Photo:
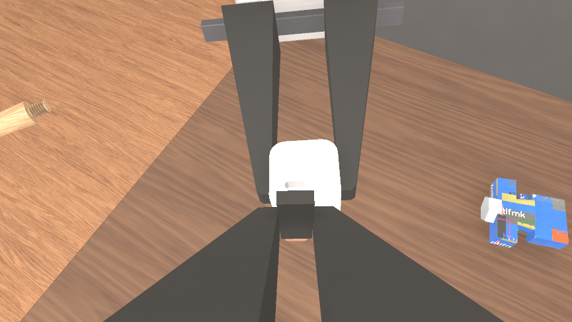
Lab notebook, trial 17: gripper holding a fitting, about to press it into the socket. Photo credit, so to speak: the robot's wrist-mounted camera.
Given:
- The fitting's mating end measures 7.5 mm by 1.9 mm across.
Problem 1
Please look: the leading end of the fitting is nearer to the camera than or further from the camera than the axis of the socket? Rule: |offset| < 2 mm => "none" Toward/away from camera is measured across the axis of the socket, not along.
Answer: Nearer
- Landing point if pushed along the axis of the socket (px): [296, 238]
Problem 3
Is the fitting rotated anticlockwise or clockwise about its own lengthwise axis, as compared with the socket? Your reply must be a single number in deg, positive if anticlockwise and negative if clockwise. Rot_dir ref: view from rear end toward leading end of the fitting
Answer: 0
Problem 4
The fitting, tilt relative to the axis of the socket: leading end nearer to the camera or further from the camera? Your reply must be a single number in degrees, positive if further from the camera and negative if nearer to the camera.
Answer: 1
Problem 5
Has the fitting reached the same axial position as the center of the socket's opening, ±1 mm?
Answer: Yes
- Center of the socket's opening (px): [296, 184]
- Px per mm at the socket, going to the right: 2.8
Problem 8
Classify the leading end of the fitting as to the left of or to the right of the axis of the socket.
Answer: Left
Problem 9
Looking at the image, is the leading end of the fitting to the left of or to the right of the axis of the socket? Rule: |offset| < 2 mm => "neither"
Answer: Left
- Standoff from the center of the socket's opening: 0.4 mm
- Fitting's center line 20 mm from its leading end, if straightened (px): [290, 216]
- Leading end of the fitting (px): [296, 238]
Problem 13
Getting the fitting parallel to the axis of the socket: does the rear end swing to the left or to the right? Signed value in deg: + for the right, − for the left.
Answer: -4
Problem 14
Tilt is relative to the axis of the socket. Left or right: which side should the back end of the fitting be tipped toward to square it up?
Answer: Left
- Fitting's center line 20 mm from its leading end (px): [295, 216]
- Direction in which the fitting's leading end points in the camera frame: [0.05, 0.51, 0.86]
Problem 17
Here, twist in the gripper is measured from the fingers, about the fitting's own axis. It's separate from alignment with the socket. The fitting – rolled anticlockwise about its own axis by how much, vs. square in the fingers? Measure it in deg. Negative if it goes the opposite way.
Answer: 0
